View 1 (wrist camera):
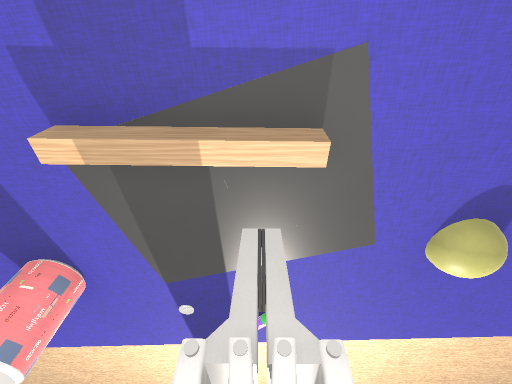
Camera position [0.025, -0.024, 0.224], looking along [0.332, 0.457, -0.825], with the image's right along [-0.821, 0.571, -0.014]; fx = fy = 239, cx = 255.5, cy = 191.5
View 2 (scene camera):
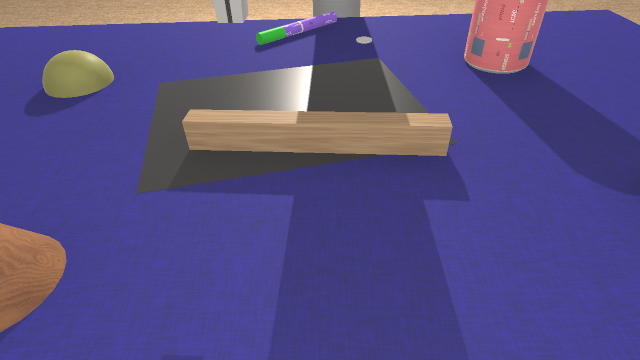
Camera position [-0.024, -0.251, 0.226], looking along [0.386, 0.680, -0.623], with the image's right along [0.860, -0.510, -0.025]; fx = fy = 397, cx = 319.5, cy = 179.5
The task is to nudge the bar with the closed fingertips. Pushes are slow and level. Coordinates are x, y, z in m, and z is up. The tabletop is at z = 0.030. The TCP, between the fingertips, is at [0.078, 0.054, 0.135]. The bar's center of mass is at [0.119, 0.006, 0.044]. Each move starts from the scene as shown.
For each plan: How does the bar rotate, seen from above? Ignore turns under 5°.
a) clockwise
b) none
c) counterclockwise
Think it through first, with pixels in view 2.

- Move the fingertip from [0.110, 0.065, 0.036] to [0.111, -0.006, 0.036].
Center of mass: [315, 132]
Path: [276, 115] to [314, 149]
Looking along the push, its line passes 0.008 m right of the center of mass.
Pushing on the right turns it counterclockwise.
Answer: c

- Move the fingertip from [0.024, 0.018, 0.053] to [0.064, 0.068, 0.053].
Center of mass: [315, 132]
Path: [202, 150] to [228, 110]
Looking along the push, its line passes 0.081 m left of the center of mass.
Pushing on the left turns it clockwise.
Answer: a

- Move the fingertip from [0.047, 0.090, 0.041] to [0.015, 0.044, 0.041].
Center of mass: [315, 132]
Path: [204, 117] to [184, 151]
Looking along the push, its line passes 0.107 m right of the center of mass.
Pushing on the right turns it counterclockwise.
Answer: c

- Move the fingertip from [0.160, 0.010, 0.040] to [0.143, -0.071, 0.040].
Center of mass: [315, 132]
Path: [351, 121] to [393, 172]
Looking along the push, its line passes 0.039 m left of the center of mass.
Pushing on the left turns it clockwise.
Answer: a

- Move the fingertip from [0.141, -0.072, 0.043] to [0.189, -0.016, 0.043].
Center of mass: [315, 132]
Path: [392, 171] to [395, 122]
Looking along the push, its line passes 0.068 m right of the center of mass.
Pushing on the right turns it counterclockwise.
Answer: c
